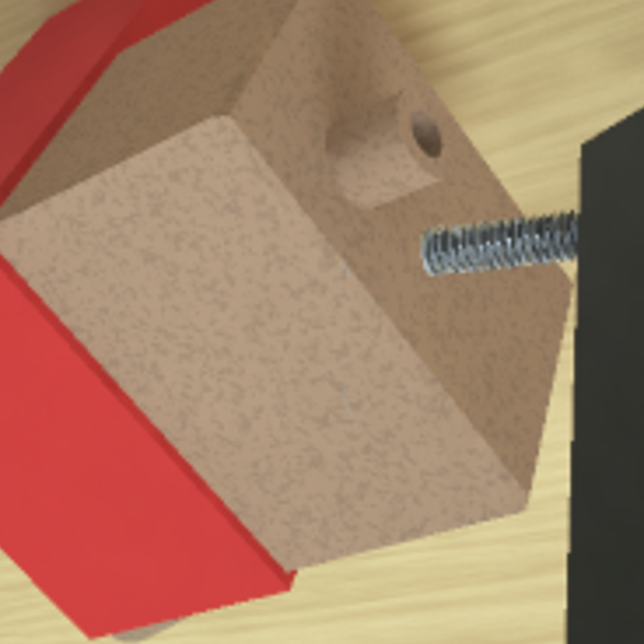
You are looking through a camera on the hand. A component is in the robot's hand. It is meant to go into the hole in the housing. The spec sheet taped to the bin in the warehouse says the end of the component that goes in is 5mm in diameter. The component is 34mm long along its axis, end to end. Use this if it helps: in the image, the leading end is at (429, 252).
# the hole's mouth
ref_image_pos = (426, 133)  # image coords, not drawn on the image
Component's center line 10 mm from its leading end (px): (523, 241)
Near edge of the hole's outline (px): (414, 137)
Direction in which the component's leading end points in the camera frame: [-0.90, 0.15, 0.42]
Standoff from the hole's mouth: 9.8 mm
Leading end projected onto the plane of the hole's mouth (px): (352, 281)
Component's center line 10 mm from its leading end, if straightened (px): (512, 220)
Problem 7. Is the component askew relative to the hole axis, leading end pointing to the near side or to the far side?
Near side
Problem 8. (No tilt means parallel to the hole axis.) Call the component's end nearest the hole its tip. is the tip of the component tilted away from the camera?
no
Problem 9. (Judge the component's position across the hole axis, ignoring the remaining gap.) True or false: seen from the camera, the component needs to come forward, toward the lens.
False
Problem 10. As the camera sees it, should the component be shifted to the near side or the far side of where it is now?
the far side
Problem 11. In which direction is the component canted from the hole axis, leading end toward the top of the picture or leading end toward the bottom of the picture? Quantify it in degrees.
14° up
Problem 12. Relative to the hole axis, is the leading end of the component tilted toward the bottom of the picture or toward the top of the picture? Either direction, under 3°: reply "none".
Up
